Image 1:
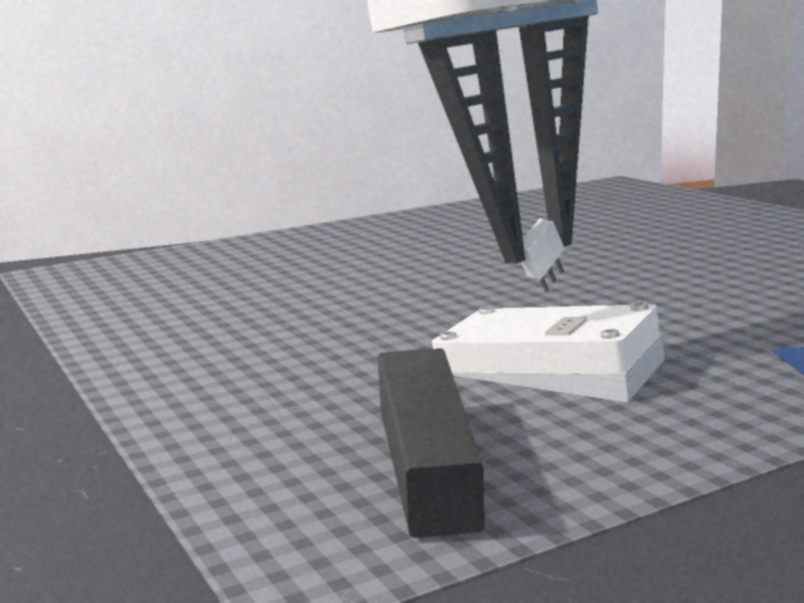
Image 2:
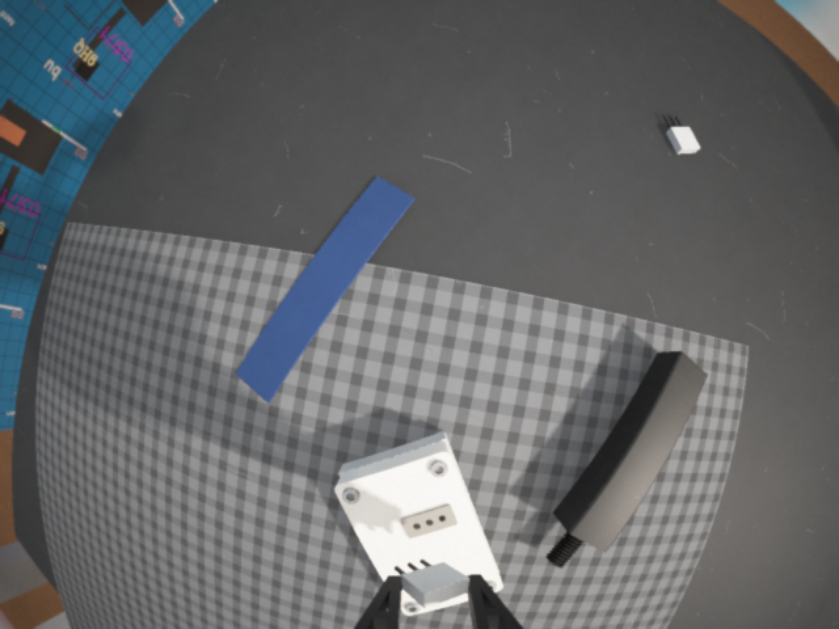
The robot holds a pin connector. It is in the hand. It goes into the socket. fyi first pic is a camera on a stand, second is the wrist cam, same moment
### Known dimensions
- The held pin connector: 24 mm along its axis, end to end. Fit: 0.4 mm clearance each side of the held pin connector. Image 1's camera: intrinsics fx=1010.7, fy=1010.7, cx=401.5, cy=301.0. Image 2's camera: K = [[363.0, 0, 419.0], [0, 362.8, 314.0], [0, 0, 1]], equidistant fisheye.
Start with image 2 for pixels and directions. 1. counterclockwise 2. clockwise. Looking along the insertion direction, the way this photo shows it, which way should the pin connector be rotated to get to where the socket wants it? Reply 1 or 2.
1
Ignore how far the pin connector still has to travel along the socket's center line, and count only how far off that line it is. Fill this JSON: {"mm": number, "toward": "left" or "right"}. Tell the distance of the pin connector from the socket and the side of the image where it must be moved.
{"mm": 7.2, "toward": "right"}
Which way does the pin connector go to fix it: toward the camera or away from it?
Toward the camera, 9.8 mm.
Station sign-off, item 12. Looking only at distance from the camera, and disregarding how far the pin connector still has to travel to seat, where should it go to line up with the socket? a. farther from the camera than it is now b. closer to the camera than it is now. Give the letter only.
b
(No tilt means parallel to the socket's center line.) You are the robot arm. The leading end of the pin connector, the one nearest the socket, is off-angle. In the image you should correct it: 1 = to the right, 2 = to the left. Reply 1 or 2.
1
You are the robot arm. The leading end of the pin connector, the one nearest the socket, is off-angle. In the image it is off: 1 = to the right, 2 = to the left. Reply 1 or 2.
2
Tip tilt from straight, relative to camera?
12° away from the camera.
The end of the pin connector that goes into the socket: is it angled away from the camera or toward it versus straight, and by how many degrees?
Away from the camera, 12°
